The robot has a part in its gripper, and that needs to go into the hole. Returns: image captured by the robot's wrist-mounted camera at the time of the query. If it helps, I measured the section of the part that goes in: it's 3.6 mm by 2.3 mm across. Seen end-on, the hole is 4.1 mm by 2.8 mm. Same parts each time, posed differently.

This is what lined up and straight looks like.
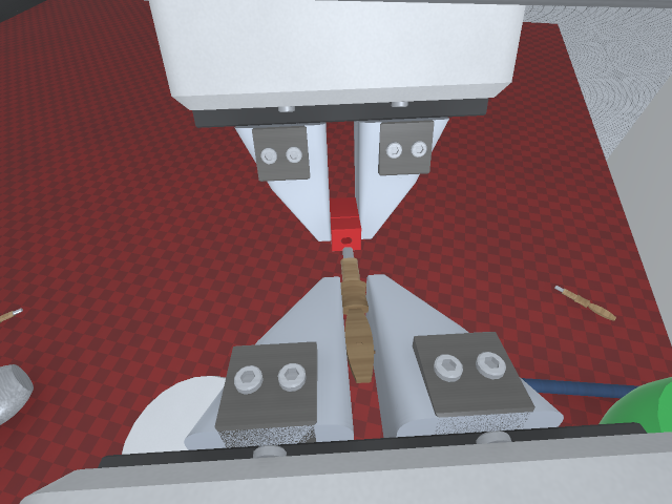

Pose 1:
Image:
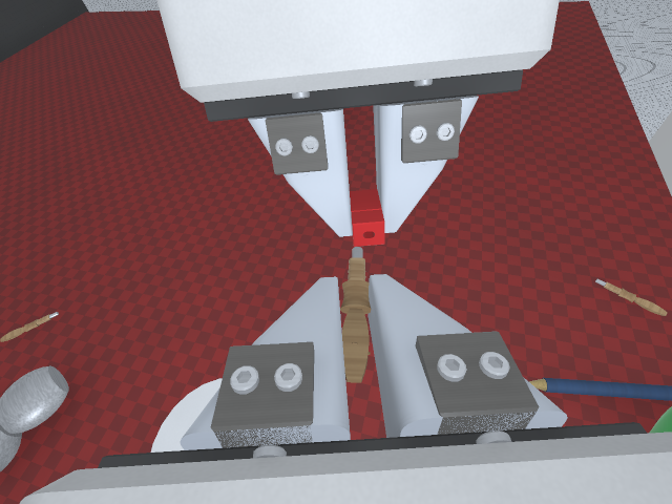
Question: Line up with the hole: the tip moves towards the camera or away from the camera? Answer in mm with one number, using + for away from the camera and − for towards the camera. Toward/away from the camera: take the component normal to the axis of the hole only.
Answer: -5.4
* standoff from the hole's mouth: 0.3 mm

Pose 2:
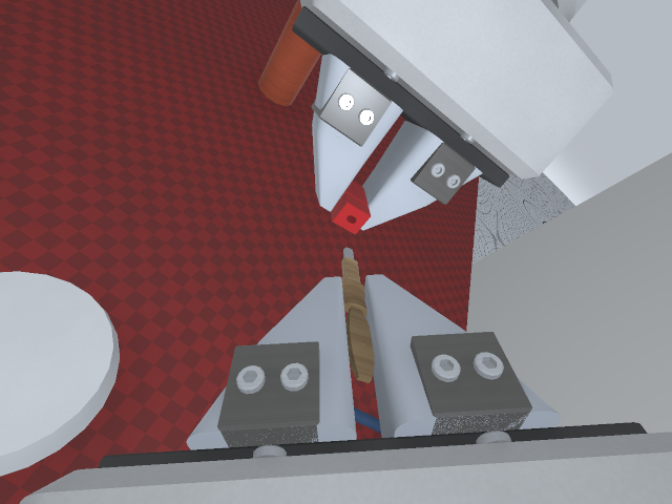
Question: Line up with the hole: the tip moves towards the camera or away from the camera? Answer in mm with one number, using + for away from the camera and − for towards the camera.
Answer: -5.7
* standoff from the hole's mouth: 10.7 mm

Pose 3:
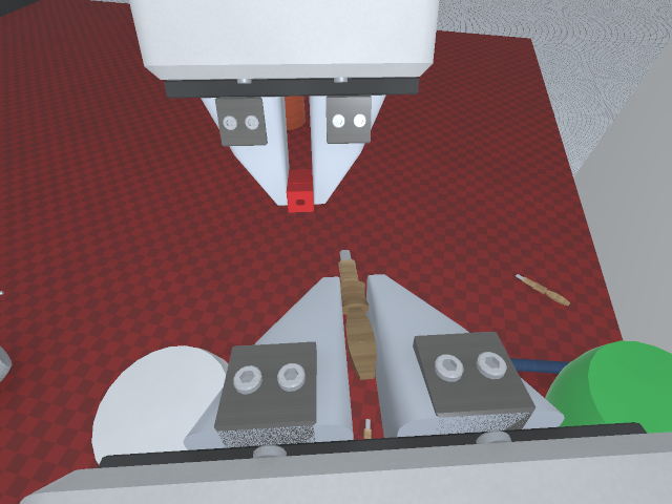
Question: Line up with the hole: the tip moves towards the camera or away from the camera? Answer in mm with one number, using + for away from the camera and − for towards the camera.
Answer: -4.6
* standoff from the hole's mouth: 30.0 mm

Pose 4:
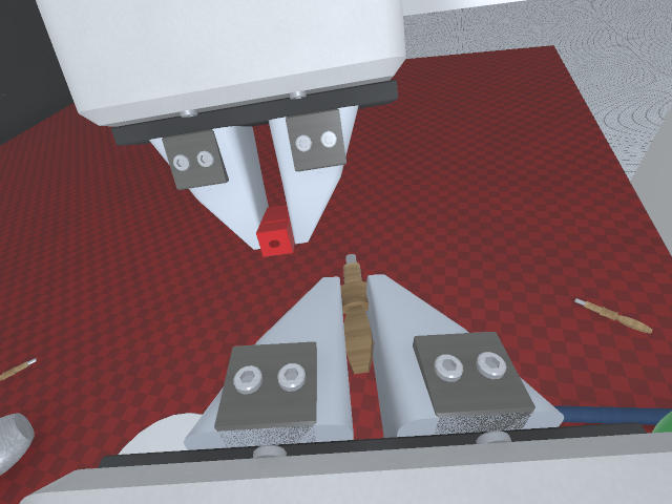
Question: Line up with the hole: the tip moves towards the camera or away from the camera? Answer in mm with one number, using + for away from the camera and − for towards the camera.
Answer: -2.0
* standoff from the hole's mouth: 0.2 mm
